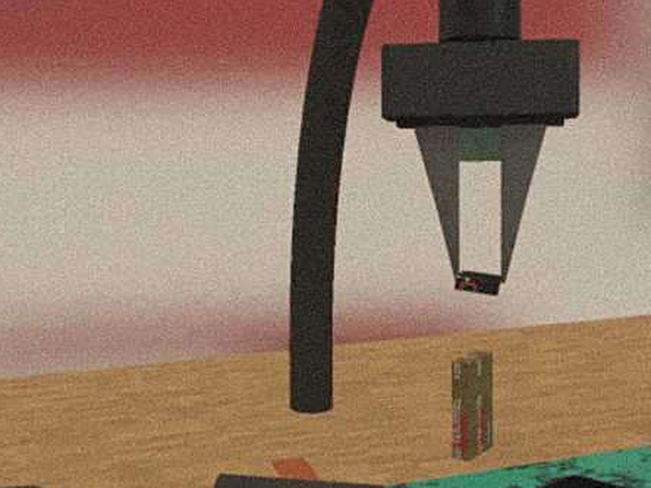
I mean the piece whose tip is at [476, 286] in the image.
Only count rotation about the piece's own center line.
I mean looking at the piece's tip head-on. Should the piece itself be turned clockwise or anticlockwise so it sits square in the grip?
anticlockwise
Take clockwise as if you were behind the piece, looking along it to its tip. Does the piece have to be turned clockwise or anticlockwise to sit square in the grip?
clockwise
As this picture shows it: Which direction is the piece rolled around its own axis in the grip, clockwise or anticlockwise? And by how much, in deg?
clockwise, 8°
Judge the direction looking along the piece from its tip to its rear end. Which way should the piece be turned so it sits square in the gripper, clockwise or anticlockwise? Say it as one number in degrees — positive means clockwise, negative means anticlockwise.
-8
